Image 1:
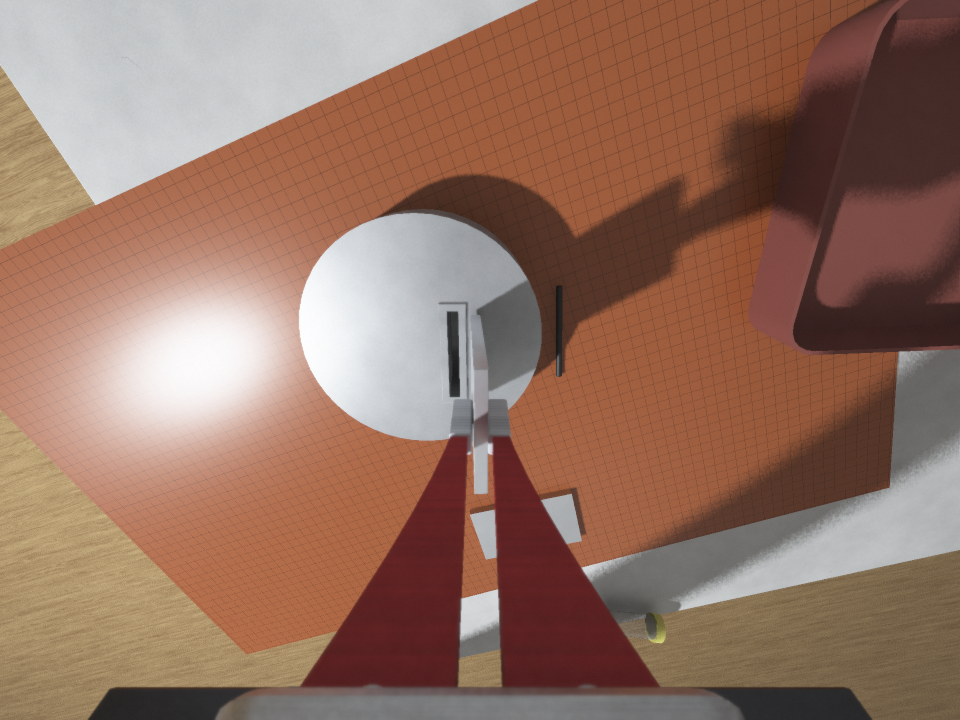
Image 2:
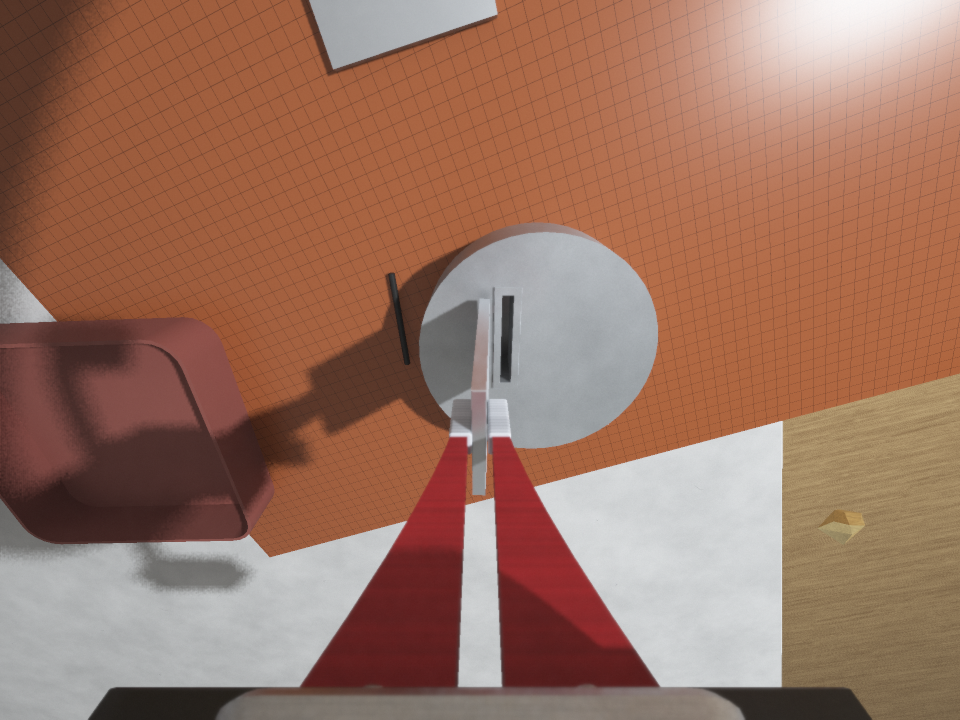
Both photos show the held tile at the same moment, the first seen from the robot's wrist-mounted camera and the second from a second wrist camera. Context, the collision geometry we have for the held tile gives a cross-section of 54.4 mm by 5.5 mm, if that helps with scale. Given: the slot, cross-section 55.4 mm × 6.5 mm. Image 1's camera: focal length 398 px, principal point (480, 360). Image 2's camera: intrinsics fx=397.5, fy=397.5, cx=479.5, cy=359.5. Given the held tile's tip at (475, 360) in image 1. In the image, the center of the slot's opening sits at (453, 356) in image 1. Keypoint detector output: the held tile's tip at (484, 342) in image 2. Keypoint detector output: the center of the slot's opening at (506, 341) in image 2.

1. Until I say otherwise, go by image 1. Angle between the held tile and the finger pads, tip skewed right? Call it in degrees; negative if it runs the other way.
-2

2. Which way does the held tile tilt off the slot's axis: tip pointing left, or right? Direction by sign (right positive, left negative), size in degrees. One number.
-1

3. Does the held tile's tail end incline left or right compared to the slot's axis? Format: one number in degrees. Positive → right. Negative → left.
+1

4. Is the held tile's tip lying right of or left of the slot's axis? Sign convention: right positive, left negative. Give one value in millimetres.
+13

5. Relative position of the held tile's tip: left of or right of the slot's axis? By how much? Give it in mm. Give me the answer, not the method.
Right, 13 mm

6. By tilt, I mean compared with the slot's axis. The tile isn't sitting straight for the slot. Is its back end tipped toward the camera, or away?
Toward

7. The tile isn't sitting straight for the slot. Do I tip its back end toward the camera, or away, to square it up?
Away

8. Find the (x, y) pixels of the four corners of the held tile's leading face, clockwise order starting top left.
(470, 314), (480, 314), (480, 402), (471, 402)

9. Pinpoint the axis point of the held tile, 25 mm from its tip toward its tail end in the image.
(476, 376)

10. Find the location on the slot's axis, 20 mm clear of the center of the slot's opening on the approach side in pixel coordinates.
(451, 370)

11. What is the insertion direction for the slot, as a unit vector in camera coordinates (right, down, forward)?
[-0.01, -0.41, 0.91]

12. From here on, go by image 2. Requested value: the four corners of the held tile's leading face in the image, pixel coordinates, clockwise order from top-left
(479, 298), (489, 298), (488, 382), (479, 382)

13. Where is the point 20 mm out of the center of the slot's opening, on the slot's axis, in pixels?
(508, 356)

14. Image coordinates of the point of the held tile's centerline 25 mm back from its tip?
(483, 365)

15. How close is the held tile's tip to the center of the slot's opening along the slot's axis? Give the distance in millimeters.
4 mm

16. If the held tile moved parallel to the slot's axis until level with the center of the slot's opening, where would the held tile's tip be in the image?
(484, 340)

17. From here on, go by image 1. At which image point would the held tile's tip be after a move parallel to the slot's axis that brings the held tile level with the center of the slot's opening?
(475, 357)
